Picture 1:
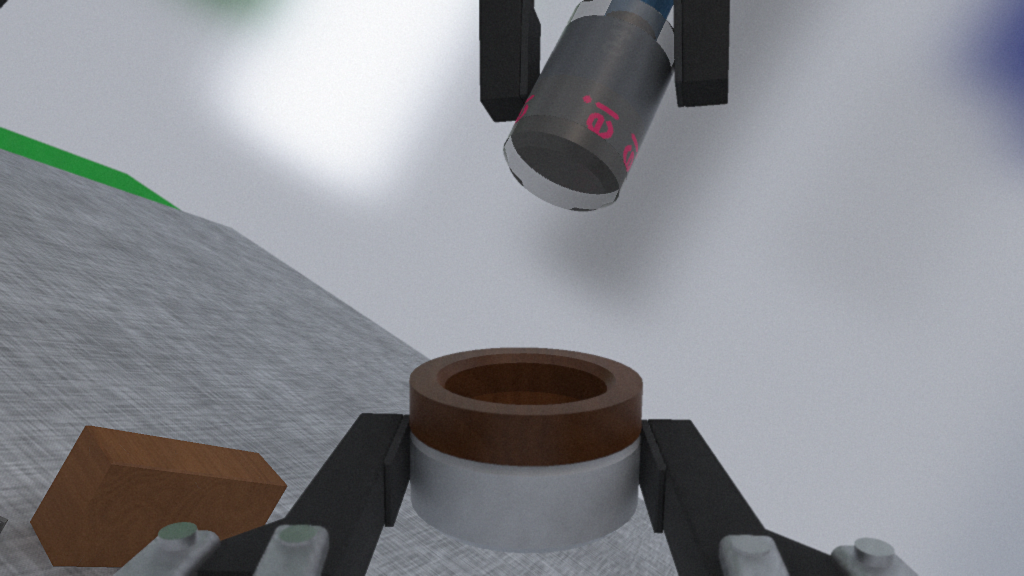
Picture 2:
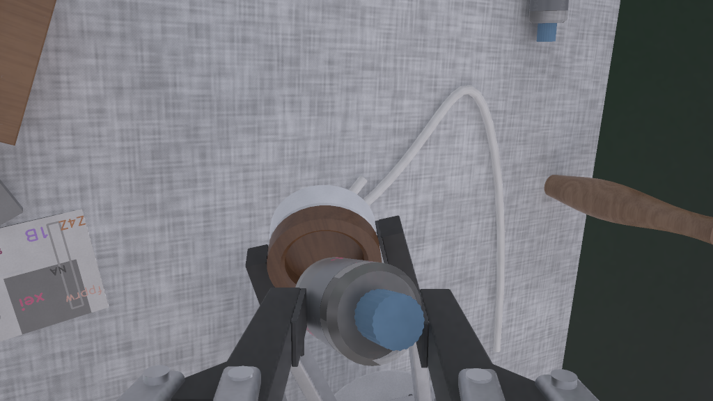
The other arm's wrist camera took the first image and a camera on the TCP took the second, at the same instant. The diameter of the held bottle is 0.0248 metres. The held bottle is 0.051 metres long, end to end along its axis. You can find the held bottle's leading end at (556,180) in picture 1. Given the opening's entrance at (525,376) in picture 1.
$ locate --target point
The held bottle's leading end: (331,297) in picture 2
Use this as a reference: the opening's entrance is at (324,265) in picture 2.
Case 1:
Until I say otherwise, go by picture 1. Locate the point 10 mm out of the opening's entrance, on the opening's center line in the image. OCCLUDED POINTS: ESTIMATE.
(526,323)
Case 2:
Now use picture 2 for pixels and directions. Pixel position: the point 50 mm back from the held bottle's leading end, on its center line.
(396,321)
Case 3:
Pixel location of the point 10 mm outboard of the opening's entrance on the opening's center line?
(325,283)
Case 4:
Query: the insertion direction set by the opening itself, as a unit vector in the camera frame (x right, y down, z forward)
[-0.07, -0.54, 0.84]
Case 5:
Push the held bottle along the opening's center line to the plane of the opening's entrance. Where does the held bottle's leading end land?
(328,229)
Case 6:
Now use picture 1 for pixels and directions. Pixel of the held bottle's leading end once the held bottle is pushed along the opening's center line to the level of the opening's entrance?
(552,354)
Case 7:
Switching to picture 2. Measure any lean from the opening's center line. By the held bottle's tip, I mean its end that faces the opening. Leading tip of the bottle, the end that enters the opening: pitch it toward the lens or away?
Toward the lens
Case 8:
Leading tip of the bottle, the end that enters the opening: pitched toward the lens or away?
Away
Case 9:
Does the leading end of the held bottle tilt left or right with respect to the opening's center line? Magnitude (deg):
left, 16°
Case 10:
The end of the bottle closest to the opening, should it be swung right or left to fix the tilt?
It should be swung right.
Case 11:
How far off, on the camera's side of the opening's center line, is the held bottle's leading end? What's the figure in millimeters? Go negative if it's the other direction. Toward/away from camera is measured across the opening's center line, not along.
16.6
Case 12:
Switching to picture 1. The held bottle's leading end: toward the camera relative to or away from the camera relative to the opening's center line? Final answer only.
away
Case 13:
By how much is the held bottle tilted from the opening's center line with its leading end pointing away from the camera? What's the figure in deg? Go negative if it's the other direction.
-33
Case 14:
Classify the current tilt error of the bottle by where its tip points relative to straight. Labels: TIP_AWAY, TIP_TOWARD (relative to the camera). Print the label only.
TIP_TOWARD
